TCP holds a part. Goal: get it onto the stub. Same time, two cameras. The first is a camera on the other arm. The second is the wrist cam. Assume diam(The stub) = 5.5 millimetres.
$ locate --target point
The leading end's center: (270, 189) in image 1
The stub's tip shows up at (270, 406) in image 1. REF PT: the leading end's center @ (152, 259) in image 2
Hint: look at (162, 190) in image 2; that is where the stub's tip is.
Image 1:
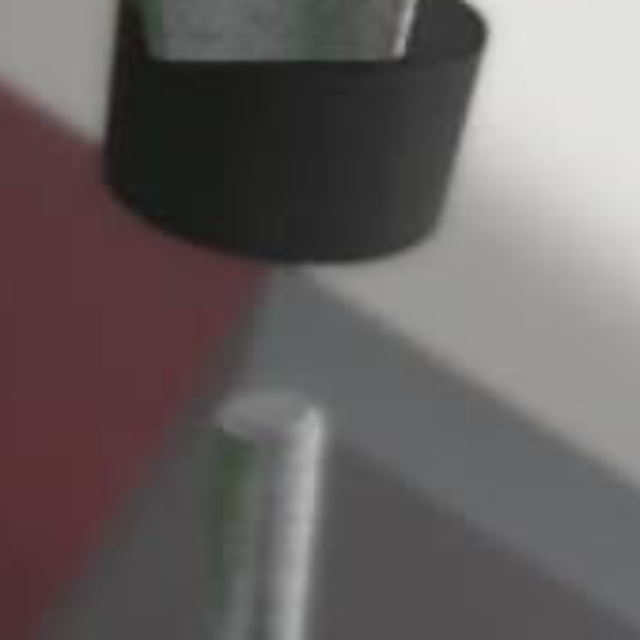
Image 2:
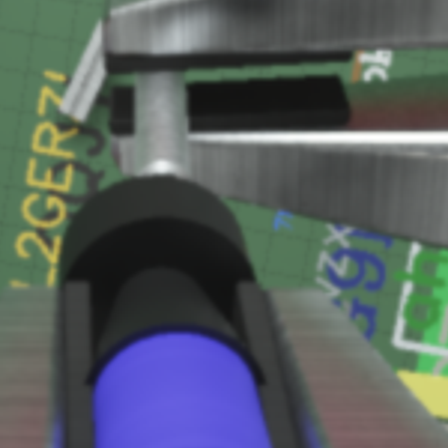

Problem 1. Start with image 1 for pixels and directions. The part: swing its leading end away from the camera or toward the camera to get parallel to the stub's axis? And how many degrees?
4 deg toward
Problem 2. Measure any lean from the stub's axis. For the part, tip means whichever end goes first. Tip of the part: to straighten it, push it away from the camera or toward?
Toward
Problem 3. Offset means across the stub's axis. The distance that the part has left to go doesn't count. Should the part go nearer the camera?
Yes
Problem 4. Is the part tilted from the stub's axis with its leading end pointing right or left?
Left
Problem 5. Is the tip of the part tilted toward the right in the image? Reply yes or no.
no
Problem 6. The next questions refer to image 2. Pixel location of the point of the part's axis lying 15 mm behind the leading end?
(165, 347)
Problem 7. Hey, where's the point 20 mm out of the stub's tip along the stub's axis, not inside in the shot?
(165, 311)
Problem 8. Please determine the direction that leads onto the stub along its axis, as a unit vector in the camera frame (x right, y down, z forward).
[0.02, -0.57, 0.82]
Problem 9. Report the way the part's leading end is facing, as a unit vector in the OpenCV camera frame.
[-0.04, -0.48, 0.87]
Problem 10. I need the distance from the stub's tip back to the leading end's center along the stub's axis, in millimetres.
11
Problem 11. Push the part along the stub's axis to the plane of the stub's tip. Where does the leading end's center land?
(151, 196)
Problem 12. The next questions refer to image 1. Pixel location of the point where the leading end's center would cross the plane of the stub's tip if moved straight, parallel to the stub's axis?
(255, 397)
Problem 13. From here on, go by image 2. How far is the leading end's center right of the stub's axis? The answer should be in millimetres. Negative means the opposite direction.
-1
